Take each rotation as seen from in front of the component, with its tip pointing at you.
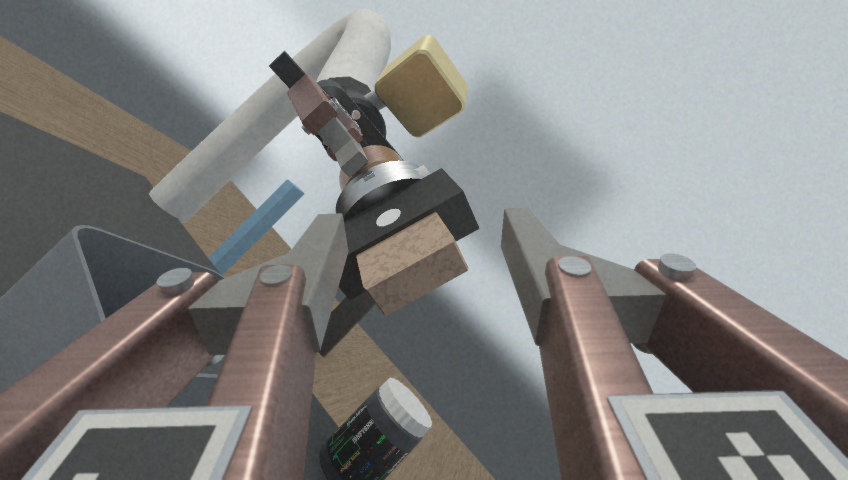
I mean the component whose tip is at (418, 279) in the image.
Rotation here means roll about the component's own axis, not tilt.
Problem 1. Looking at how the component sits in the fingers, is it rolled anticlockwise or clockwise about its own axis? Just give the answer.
Clockwise

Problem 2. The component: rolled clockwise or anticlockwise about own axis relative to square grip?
Clockwise
